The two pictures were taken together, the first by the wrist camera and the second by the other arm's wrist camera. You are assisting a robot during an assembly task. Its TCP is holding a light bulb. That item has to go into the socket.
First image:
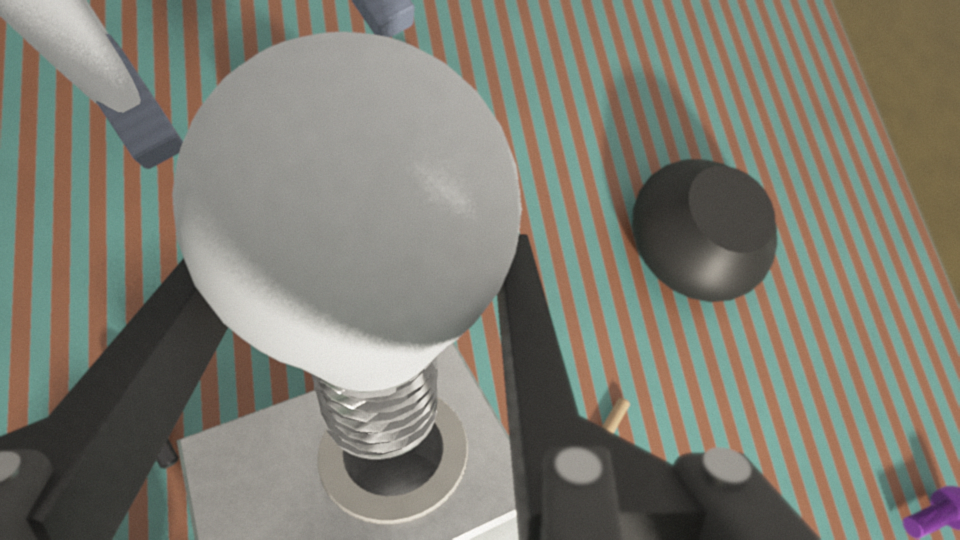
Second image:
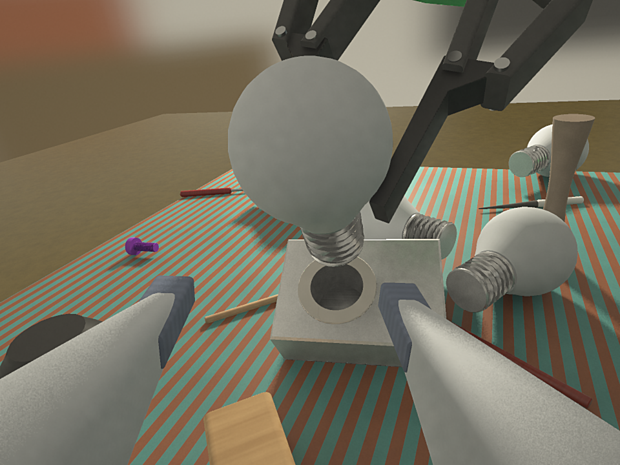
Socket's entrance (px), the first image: (393, 448)
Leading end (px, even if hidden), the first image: (381, 410)
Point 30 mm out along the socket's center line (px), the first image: (383, 382)
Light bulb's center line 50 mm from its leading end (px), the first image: (360, 244)
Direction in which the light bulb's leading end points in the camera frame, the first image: [-0.04, 0.71, 0.71]
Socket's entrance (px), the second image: (336, 285)
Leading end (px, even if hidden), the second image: (335, 243)
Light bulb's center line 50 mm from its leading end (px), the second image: (314, 162)
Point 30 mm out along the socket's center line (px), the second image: (328, 253)
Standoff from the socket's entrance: 29.0 mm
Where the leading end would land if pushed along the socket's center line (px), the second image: (342, 275)
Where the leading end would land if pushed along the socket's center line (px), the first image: (391, 471)
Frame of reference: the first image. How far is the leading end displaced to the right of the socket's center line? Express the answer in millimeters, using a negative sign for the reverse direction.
-1.4
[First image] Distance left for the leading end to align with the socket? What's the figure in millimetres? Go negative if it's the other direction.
-1.4
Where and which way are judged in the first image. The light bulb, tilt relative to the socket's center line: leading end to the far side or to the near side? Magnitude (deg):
Near side, 0.5°
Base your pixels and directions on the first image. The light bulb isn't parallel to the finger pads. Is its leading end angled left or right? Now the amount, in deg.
Left, 1.1°
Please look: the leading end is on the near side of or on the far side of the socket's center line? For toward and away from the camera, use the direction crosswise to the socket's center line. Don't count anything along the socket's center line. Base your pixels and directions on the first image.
Near side
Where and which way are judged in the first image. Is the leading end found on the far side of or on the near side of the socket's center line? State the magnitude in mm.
Near side, 6.5 mm
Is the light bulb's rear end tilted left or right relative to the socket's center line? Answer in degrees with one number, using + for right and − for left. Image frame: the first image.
+1.2
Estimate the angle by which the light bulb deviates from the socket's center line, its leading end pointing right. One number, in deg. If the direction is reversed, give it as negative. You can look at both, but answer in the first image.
-1.2
